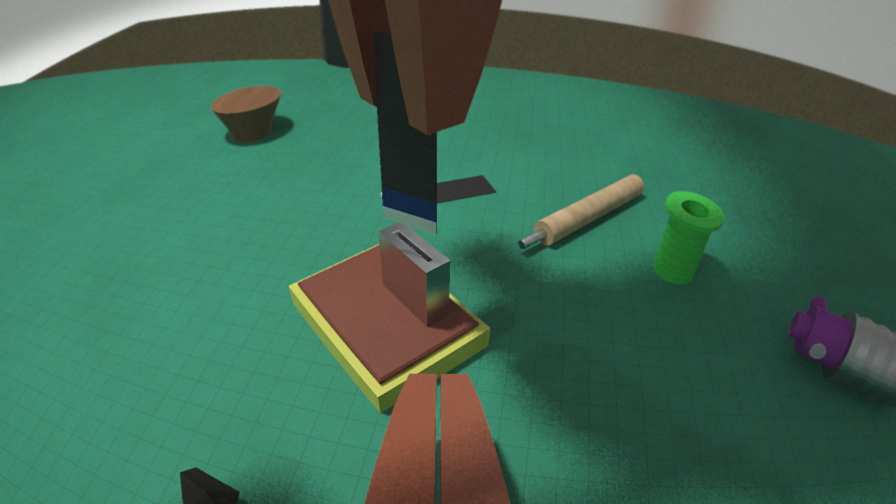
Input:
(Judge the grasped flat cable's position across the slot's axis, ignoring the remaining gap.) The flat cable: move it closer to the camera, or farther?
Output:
Farther
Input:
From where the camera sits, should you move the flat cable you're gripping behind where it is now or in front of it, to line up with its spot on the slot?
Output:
Behind
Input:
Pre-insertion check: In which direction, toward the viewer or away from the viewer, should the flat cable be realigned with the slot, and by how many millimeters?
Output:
Away from the viewer, 5.5 mm
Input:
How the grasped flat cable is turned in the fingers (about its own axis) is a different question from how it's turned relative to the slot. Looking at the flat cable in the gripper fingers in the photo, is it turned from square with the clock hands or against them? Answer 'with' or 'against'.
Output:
against
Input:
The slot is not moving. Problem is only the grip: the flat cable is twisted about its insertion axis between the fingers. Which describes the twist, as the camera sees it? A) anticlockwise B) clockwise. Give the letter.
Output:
A
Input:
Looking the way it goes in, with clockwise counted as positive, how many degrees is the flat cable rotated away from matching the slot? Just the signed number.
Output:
-24
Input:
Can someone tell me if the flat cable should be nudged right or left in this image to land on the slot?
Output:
It should be nudged right.
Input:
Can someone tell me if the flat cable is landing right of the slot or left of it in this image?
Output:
It's landing left of it.
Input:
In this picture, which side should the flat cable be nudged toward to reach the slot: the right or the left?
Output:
It should be nudged toward the right.
